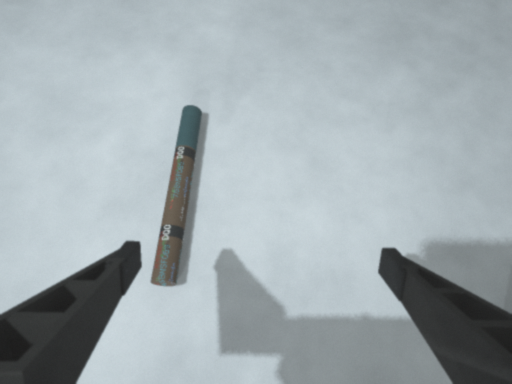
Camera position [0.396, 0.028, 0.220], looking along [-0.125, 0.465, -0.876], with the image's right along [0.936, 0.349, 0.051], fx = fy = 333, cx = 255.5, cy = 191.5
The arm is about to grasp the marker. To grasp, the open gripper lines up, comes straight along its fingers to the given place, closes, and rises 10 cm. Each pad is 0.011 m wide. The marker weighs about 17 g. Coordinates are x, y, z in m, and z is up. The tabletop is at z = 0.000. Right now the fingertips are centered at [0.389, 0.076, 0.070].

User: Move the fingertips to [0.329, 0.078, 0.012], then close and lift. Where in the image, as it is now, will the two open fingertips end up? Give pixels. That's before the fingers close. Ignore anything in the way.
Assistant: [81, 246] and [254, 251]

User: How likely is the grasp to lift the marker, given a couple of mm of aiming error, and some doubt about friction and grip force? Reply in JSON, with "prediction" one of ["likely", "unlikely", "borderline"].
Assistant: {"prediction": "likely"}

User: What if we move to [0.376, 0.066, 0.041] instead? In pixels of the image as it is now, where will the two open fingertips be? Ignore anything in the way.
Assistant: [122, 280] and [330, 284]

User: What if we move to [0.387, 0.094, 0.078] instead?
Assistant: [153, 211] and [388, 218]

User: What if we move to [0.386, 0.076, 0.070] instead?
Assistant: [135, 253] and [372, 259]

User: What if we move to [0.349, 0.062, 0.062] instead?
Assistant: [54, 256] and [285, 262]

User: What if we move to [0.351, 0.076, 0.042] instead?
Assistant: [92, 246] and [293, 251]

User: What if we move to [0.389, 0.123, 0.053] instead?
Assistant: [191, 189] and [382, 196]

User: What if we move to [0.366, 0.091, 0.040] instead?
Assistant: [131, 233] and [324, 238]

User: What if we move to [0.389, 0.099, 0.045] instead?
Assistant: [174, 230] and [370, 236]
